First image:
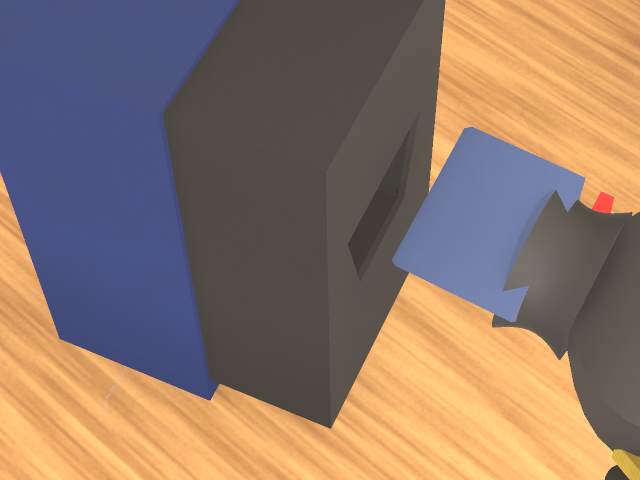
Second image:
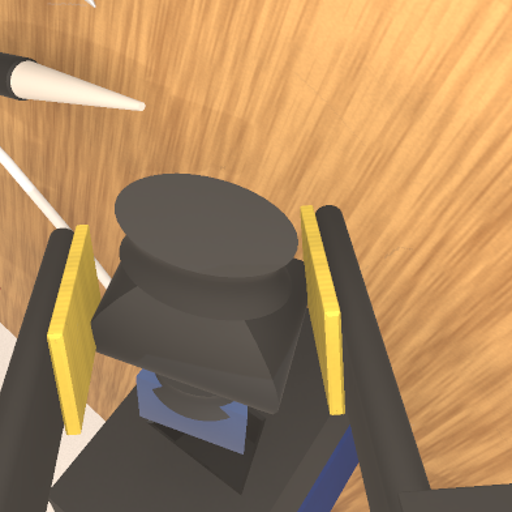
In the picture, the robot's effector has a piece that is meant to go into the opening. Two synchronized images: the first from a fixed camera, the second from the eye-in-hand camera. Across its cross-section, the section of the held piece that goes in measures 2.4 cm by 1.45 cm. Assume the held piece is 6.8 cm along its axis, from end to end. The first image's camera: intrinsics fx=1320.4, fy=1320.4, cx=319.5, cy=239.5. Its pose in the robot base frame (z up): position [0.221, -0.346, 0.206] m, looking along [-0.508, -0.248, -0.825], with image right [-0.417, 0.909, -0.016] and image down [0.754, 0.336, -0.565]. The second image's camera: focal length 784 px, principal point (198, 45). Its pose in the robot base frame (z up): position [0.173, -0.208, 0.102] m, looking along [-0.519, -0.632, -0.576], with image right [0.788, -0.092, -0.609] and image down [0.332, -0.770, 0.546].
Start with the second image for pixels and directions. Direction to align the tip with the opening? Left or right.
Right
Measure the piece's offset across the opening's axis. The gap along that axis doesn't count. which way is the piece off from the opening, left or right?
left
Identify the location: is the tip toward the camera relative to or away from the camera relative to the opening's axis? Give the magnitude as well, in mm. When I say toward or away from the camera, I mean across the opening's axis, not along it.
2 mm away
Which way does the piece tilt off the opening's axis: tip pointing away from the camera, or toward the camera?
Away
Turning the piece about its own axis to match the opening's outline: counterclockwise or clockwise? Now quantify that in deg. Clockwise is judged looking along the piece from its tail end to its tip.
18° clockwise
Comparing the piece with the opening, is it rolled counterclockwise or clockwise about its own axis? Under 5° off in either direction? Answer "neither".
Counterclockwise
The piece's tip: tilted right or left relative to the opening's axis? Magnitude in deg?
5° left
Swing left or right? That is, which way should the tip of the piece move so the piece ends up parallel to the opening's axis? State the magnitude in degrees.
5° right
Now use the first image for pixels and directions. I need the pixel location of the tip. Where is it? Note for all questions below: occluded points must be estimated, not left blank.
(431, 208)
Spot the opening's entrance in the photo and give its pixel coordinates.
(383, 208)
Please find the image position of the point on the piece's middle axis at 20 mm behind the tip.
(551, 265)
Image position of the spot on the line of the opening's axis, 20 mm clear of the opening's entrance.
(508, 252)
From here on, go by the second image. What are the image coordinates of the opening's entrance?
(214, 426)
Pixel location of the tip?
(201, 405)
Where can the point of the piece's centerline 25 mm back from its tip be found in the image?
(202, 350)
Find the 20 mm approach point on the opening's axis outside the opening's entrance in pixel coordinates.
(206, 382)
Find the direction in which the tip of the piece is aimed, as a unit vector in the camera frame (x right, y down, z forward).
[0.00, 0.75, 0.66]
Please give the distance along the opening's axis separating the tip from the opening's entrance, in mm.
7
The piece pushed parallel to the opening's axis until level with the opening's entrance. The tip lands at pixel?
(204, 419)
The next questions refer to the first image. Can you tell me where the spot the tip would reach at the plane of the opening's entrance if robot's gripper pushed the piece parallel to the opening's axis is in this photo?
(390, 194)
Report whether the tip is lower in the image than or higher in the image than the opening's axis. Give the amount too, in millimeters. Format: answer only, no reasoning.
2 mm higher
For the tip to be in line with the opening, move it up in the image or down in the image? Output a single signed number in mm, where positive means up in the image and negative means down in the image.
-2
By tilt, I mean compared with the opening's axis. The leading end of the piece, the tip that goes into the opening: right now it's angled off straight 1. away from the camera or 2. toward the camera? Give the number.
1
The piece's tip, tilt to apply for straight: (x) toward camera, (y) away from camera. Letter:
x
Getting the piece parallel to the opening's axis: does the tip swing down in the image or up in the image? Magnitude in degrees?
6° down
